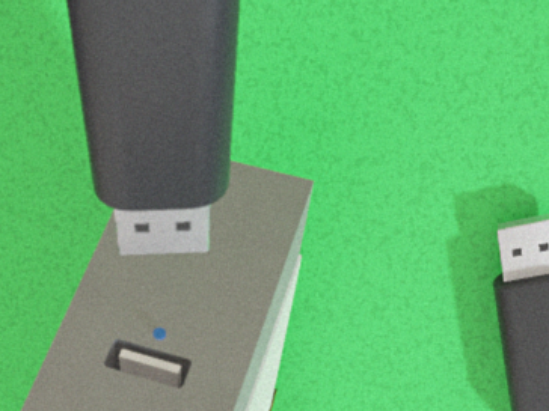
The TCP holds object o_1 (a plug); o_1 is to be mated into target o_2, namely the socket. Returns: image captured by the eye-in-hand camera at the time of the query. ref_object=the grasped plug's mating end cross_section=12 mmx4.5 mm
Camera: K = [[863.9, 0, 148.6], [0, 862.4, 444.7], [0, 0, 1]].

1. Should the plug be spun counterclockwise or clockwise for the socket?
Clockwise

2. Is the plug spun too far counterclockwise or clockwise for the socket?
Counterclockwise

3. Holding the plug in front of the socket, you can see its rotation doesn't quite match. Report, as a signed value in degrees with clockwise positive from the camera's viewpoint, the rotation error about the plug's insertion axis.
-20 degrees

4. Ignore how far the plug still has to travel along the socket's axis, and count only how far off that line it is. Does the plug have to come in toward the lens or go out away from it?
in

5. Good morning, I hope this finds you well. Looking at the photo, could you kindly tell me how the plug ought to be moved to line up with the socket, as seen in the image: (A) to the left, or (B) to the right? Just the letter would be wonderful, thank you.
A
